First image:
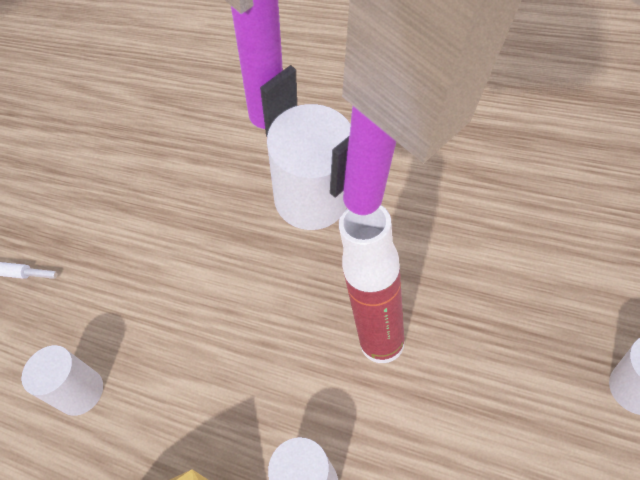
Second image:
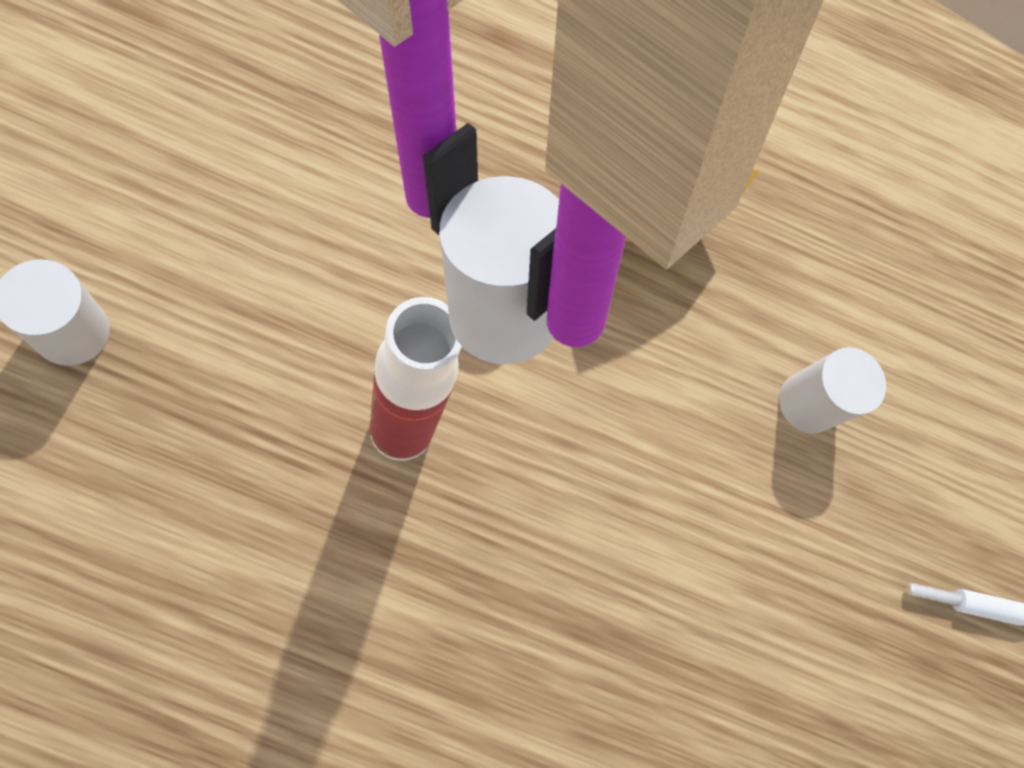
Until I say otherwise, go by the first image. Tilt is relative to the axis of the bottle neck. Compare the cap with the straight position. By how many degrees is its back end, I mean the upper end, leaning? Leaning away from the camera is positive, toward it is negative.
-10°

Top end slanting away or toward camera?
toward

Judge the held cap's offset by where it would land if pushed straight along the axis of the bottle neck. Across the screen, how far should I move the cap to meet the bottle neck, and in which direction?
14 mm to the right

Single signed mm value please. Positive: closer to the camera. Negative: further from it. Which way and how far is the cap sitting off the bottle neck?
-2

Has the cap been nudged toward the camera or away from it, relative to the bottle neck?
Away from it

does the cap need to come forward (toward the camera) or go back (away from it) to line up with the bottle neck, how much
forward, 2 mm

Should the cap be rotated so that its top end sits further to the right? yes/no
no

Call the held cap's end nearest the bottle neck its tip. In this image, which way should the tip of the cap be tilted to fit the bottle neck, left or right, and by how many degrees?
Right, 8 degrees

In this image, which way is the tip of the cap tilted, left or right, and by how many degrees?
Left, 8 degrees
